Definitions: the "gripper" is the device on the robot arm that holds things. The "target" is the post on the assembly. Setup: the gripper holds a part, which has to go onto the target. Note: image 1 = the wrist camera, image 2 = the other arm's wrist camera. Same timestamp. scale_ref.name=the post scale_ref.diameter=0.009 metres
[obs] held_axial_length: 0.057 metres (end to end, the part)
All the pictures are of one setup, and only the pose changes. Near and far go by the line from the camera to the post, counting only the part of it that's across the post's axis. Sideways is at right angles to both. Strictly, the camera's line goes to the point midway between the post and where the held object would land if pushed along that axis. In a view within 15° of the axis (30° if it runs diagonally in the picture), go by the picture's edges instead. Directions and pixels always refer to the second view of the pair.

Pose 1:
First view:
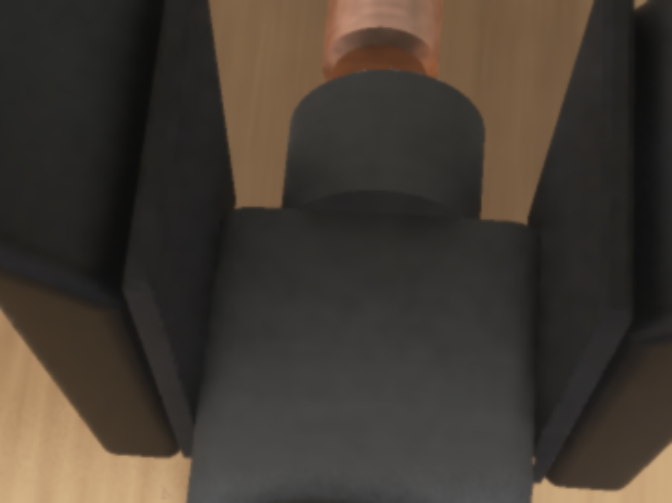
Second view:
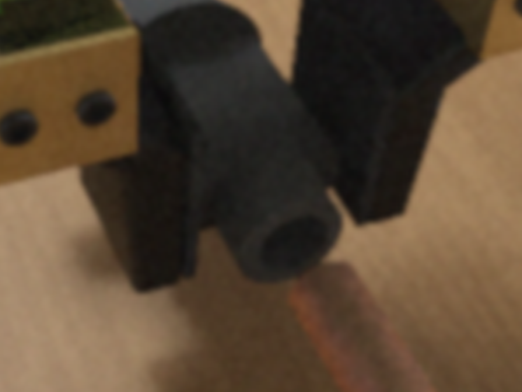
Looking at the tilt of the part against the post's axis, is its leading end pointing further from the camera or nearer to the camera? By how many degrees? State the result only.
0 deg
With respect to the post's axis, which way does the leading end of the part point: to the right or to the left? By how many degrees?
0 deg

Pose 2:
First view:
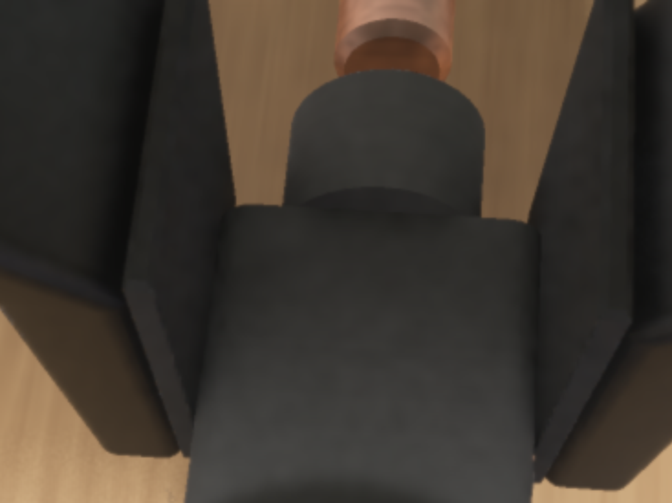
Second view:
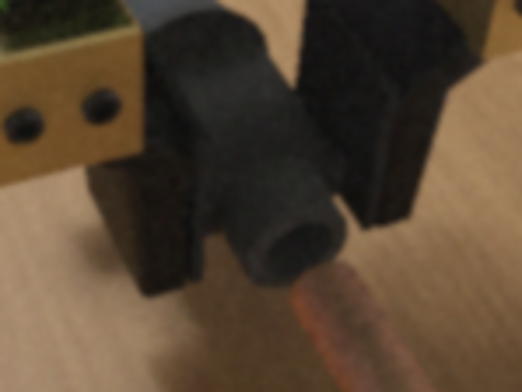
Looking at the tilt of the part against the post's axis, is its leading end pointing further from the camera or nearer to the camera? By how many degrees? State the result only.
0 deg
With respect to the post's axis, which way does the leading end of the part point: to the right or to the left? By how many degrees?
0 deg

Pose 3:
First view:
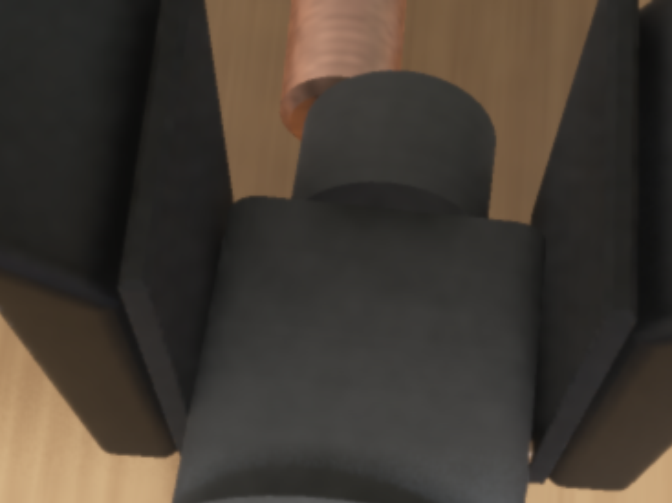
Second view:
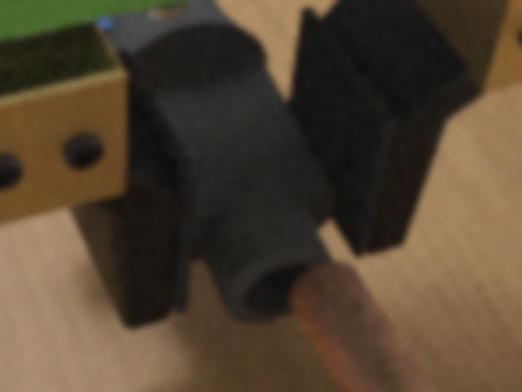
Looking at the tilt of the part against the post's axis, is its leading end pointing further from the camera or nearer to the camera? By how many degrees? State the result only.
Further, 3 deg
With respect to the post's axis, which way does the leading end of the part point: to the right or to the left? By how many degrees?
Left, 5 deg

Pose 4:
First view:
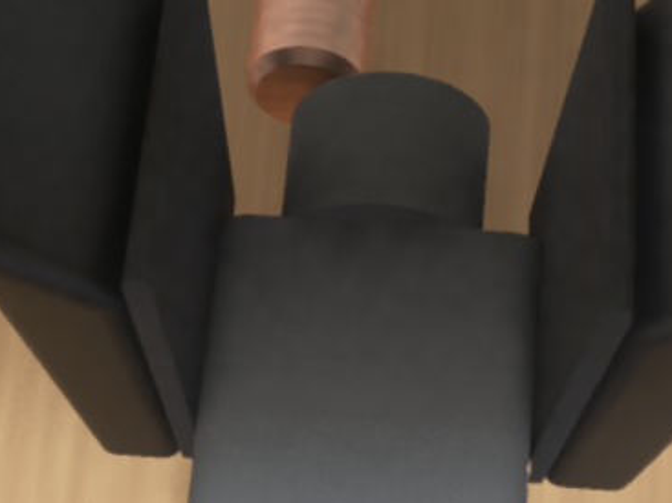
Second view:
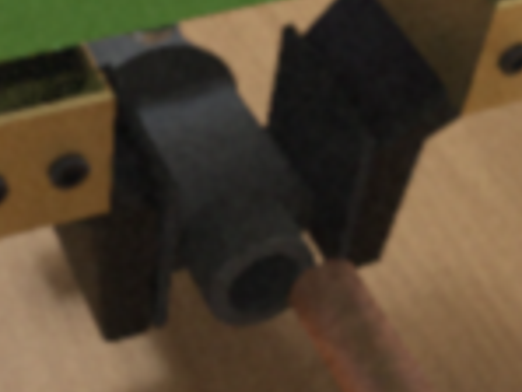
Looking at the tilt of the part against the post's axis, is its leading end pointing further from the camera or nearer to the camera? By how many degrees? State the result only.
Nearer, 4 deg
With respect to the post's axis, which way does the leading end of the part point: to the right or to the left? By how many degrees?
Right, 1 deg

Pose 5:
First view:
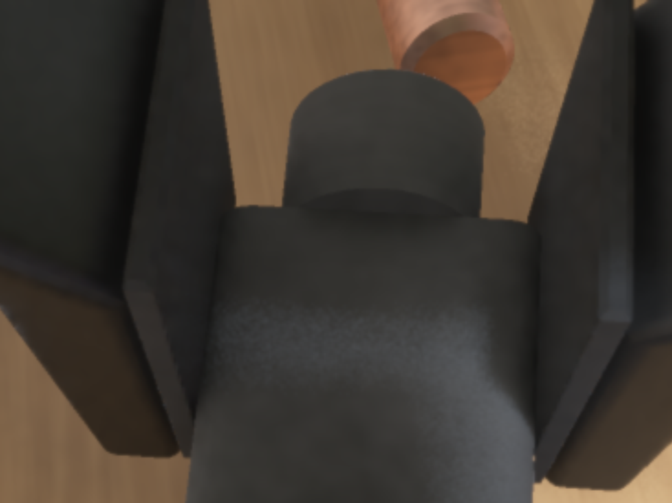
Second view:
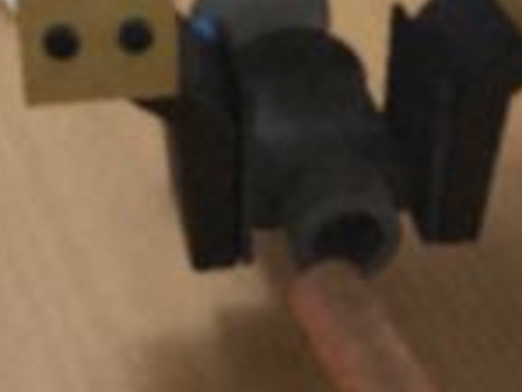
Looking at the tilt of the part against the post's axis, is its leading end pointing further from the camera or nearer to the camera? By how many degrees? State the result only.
Nearer, 16 deg
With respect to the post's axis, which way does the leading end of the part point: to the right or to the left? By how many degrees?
Left, 8 deg
